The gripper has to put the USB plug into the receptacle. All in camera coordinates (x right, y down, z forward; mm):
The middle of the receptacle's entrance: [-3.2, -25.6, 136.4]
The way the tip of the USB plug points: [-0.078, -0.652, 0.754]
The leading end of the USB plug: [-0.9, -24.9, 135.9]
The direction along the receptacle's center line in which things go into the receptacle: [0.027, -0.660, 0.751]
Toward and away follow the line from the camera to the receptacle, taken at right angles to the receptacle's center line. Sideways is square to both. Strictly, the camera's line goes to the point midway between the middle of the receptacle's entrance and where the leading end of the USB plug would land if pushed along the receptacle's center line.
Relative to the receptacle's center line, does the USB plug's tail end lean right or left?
right
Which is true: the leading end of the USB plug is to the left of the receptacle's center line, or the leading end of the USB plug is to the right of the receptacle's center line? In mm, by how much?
right, 2.3 mm
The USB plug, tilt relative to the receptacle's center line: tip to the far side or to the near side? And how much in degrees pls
far side, 1°
